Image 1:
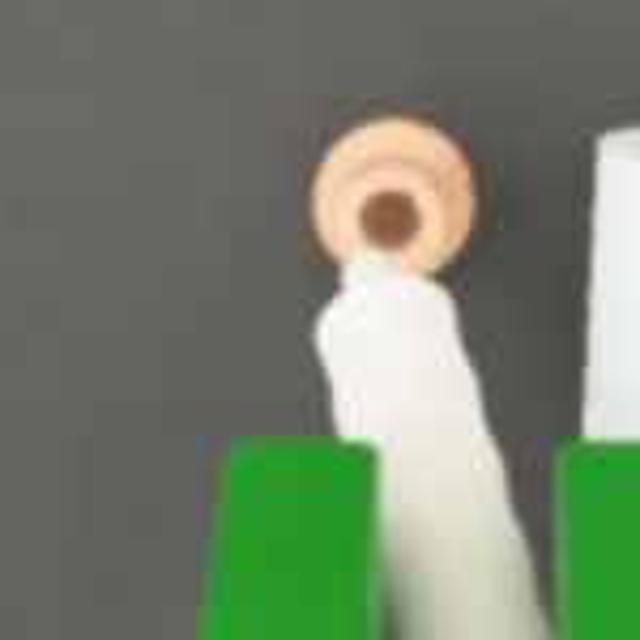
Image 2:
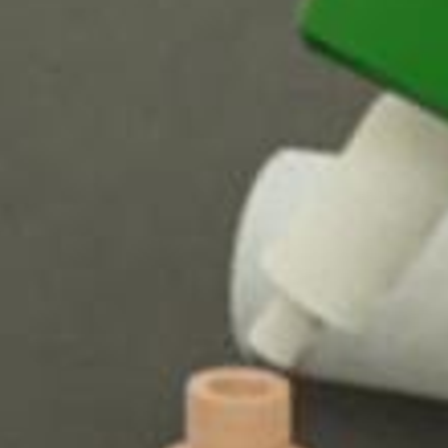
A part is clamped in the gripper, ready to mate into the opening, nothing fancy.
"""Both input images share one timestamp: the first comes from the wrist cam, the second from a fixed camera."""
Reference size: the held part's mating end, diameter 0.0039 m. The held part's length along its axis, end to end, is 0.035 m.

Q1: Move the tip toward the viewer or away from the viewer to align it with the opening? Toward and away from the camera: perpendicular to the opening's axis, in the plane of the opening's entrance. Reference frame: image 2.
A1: away
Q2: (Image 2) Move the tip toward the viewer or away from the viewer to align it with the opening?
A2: away
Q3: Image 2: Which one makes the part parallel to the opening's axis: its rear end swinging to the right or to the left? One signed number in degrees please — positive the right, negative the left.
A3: -34
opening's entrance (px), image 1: (390, 221)
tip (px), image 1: (370, 270)
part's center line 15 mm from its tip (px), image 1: (417, 441)
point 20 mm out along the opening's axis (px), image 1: (377, 292)
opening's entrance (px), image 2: (239, 385)
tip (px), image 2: (268, 351)
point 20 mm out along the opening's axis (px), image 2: (246, 124)
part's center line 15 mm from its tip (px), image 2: (391, 187)
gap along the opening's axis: 3.5 mm
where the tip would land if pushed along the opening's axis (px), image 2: (266, 396)
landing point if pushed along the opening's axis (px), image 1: (372, 258)
